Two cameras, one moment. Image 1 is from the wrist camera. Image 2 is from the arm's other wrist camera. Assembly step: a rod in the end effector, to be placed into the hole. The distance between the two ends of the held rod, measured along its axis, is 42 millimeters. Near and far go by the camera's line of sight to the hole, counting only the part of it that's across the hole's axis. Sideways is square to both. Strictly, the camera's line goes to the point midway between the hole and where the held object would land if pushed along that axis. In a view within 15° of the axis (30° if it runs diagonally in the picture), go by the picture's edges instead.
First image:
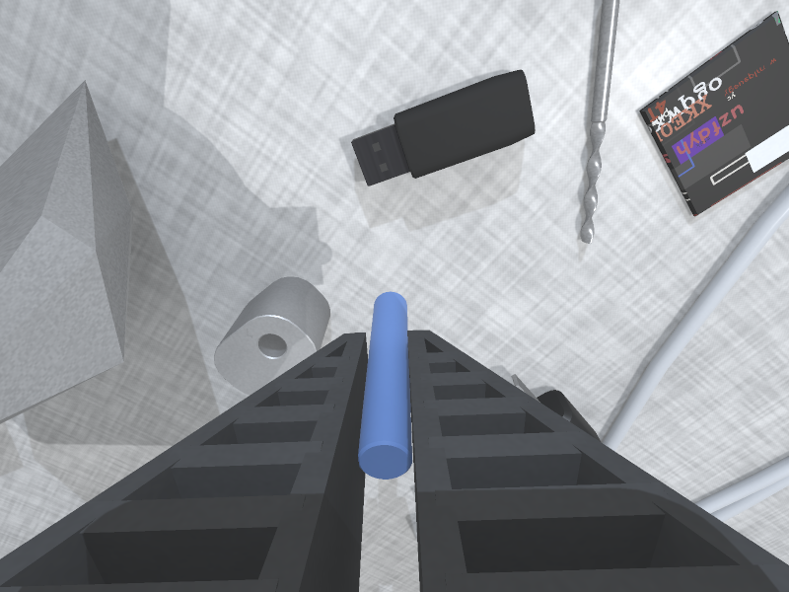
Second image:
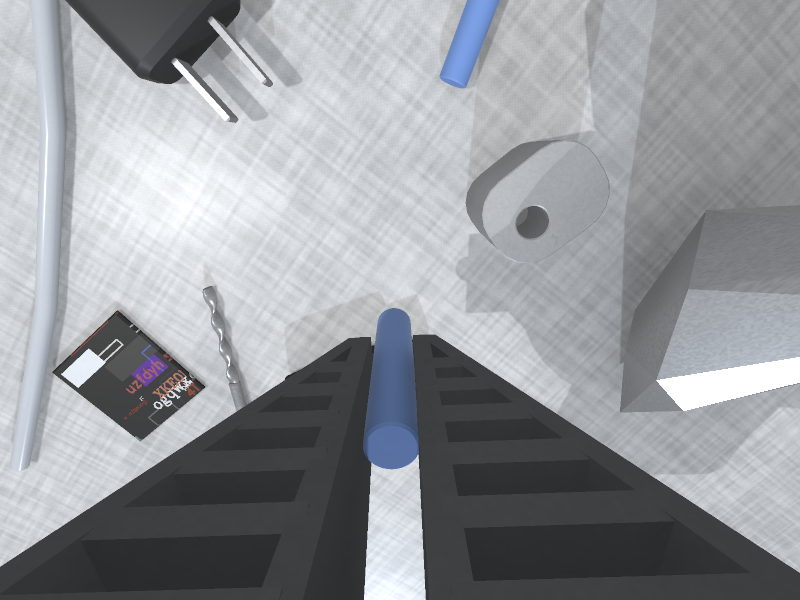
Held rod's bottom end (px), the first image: (390, 305)
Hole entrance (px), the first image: (272, 346)
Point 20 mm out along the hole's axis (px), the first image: (247, 396)
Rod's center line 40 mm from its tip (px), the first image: (385, 448)
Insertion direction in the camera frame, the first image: [0.02, -0.47, 0.88]
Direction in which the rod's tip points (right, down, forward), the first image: [0.01, -0.48, 0.88]
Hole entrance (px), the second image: (532, 222)
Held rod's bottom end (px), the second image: (394, 323)
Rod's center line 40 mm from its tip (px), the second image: (391, 436)
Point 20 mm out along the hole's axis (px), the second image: (565, 239)
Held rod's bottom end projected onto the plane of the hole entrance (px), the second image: (393, 303)
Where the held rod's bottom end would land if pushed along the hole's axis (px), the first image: (392, 281)
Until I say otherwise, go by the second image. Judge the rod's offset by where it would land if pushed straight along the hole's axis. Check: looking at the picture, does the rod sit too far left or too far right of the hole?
Too far left
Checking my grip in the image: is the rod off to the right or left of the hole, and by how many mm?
Left, 38.7 mm
